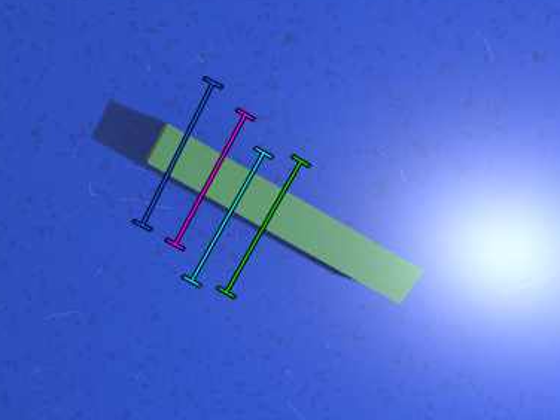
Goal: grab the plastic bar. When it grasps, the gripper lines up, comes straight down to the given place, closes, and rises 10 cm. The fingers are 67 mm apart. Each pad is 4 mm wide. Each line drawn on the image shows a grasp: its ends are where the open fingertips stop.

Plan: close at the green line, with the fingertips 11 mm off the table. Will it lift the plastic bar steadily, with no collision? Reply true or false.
true
